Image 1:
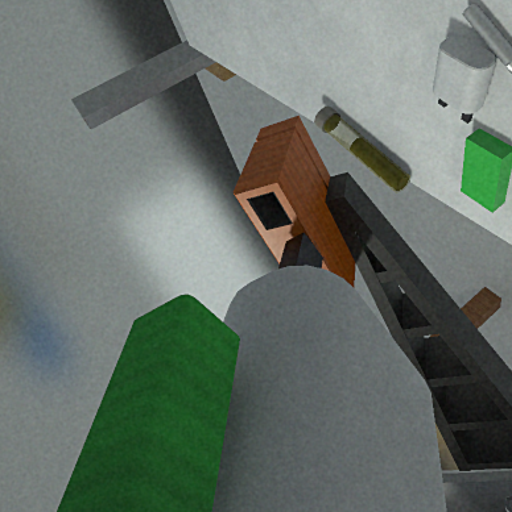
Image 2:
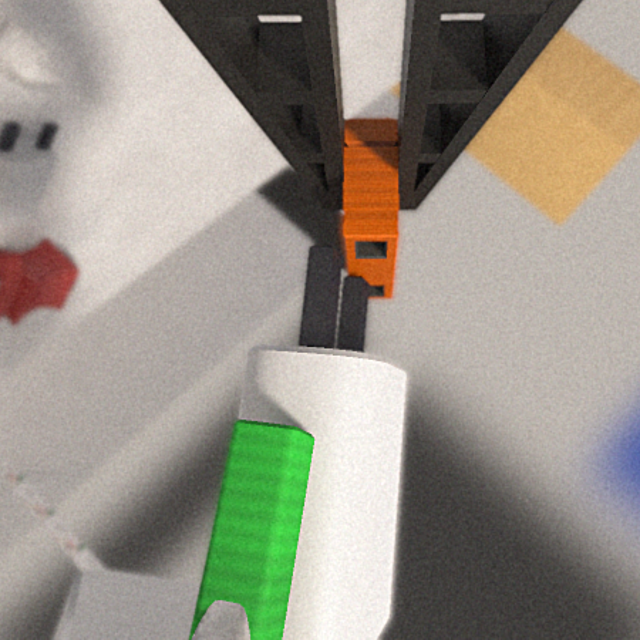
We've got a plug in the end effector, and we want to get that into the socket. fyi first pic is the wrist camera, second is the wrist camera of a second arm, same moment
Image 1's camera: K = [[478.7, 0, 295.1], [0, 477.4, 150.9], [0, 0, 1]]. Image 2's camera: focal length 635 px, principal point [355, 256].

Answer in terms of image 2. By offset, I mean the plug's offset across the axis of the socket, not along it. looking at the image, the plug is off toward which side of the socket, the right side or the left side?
the left side
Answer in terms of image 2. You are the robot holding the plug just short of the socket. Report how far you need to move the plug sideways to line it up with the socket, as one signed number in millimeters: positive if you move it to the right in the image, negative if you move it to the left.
+5.0 mm
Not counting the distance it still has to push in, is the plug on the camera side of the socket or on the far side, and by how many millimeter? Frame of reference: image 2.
On the camera side, 9.0 mm.
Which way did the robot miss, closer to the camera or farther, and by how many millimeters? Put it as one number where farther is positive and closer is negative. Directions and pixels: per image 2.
-9.0 mm
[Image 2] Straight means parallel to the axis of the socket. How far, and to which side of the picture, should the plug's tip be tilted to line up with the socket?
5° to the left
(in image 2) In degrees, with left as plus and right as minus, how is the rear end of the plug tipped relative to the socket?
+5°
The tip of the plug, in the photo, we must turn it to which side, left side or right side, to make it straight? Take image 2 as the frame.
left
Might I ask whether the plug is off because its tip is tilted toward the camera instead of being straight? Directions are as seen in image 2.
Yes
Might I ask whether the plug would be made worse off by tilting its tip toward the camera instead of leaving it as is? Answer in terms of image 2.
Yes
